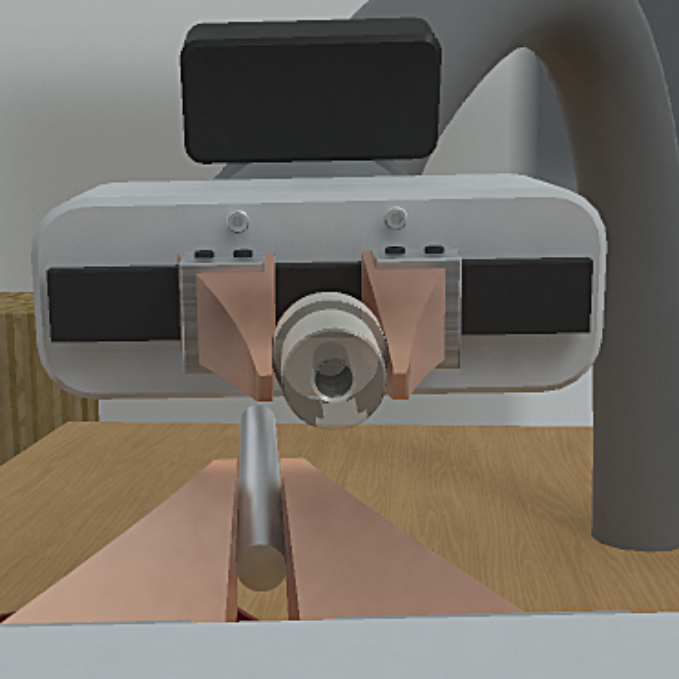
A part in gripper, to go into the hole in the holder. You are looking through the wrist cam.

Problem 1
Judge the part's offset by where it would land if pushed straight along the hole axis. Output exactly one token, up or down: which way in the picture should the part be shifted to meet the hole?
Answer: up
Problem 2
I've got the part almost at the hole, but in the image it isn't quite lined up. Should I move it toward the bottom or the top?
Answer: top
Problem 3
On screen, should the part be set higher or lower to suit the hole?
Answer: higher
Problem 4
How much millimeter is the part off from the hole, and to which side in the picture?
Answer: 11 mm to the left
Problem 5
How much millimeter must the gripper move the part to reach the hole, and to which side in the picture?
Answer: 11 mm to the right
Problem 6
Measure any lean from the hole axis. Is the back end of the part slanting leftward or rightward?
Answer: It slants rightward.
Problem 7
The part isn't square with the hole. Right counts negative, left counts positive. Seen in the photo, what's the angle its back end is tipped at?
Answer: -1.5°
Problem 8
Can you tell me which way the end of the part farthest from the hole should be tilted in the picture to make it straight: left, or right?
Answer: Left
